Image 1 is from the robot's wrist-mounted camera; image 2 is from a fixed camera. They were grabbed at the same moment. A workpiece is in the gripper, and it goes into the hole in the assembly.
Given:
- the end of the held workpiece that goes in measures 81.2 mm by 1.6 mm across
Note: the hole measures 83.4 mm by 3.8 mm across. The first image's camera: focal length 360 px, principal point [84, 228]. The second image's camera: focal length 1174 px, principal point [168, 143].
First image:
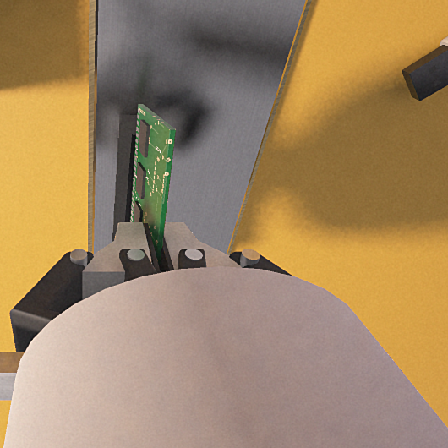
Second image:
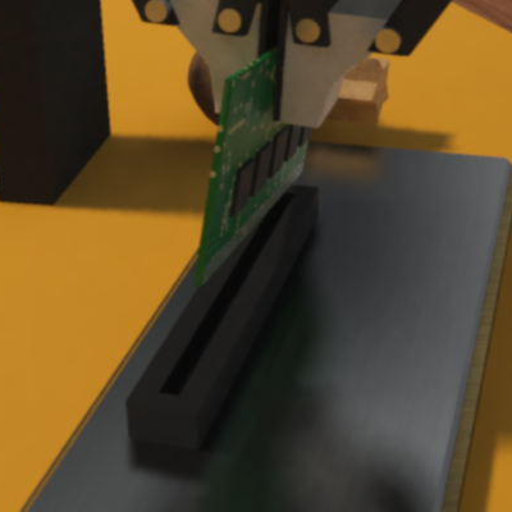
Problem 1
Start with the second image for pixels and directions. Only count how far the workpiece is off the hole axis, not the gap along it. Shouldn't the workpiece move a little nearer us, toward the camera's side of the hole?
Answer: Yes
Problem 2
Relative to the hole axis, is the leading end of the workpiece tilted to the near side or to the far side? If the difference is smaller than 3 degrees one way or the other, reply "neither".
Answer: near side
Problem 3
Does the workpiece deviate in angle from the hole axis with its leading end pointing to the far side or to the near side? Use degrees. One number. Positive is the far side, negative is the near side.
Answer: -6.5
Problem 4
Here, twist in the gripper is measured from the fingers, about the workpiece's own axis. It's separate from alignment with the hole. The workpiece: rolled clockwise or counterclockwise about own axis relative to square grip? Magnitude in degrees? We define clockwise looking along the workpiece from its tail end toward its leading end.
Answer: counterclockwise, 0.1 degrees
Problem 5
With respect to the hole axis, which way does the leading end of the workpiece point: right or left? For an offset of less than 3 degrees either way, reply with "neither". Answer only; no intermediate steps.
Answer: left
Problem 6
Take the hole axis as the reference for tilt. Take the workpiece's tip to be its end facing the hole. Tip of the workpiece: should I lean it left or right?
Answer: Right.
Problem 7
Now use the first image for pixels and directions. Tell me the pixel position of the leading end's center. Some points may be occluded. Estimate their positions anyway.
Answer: [132, 212]
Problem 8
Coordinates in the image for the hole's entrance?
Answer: [128, 227]
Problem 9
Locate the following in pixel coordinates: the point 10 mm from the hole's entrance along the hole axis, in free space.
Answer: [129, 242]
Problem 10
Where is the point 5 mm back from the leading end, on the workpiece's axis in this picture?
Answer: [135, 218]
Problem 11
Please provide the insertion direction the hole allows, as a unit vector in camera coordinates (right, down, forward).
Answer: [0.08, -0.60, 0.79]
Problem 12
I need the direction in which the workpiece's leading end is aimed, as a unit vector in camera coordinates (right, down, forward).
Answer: [-0.07, -0.47, 0.88]
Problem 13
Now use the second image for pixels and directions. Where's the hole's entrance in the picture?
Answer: [236, 278]
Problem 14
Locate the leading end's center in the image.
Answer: [255, 221]
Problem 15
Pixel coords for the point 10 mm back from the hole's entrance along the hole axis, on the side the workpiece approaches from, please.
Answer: [235, 234]
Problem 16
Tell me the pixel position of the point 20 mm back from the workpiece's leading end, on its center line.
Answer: [271, 130]
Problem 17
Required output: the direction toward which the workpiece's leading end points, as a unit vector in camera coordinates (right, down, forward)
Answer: [-0.14, 0.95, 0.29]
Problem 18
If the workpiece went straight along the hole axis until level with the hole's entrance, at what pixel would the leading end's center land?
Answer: [256, 250]
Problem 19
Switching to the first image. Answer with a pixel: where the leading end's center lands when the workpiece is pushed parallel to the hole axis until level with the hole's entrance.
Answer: [132, 202]
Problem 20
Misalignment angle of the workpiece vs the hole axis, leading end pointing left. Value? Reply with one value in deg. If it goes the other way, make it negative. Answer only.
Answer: 9.2
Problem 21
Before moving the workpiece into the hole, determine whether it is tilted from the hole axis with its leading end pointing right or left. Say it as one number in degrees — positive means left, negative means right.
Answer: 9.2
